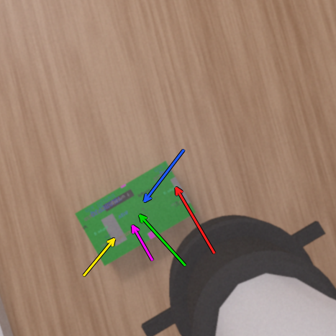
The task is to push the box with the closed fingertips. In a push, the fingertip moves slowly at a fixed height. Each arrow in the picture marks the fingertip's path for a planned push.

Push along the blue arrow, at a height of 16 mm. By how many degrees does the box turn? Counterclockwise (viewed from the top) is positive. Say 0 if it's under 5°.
0
